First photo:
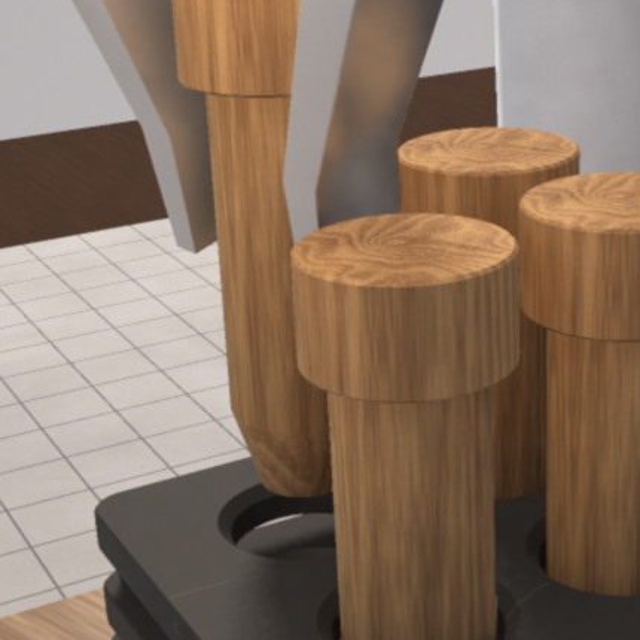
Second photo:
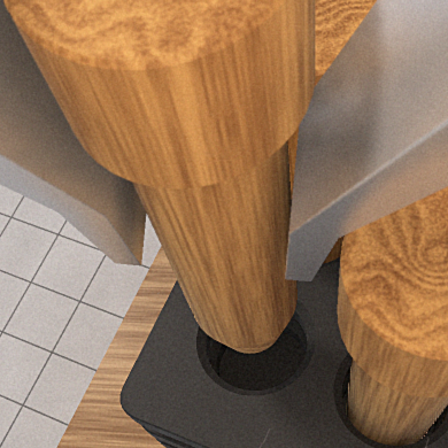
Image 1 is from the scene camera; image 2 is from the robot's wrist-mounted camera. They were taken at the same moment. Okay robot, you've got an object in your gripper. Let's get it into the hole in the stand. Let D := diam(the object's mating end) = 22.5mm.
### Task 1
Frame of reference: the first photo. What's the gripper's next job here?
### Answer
It's lined up and straight, so guide it straight in.
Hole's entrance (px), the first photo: (307, 514)
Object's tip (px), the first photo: (305, 476)
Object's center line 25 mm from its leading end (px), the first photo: (297, 333)
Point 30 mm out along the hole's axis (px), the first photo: (295, 344)
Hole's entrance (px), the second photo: (255, 338)
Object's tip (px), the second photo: (251, 324)
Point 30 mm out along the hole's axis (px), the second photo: (238, 274)
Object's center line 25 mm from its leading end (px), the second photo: (236, 267)
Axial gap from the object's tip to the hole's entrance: 6.6 mm
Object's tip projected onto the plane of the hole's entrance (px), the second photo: (254, 336)
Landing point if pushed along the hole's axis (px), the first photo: (308, 512)
